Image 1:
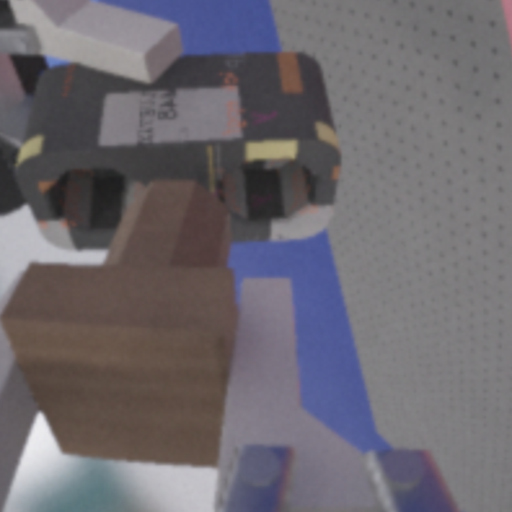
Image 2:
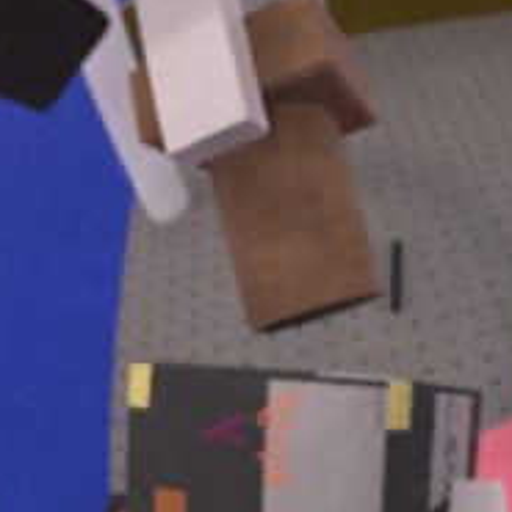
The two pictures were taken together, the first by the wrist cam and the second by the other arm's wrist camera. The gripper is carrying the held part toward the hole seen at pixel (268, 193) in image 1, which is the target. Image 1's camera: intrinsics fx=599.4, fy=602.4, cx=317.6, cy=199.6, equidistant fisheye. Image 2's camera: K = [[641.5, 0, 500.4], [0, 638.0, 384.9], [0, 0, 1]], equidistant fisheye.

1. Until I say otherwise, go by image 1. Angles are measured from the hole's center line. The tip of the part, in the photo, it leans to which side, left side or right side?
right
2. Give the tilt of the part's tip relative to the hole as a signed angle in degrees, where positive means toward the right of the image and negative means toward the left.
+9°
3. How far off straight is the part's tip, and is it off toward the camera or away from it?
20°, away from the camera
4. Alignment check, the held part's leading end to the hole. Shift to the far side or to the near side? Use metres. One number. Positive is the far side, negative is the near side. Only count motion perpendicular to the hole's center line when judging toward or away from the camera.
0.0041
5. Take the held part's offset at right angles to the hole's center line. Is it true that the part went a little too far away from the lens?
No
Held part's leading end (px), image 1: (179, 225)
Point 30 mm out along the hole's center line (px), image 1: (283, 323)
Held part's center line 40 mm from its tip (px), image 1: (132, 386)
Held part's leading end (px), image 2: (319, 313)
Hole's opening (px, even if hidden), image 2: (375, 383)
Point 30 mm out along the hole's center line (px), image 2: (390, 218)
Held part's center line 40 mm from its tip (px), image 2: (258, 80)
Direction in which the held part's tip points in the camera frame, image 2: [0.29, 0.95, 0.10]
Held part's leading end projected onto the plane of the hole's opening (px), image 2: (314, 377)
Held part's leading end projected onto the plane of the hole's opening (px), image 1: (179, 186)
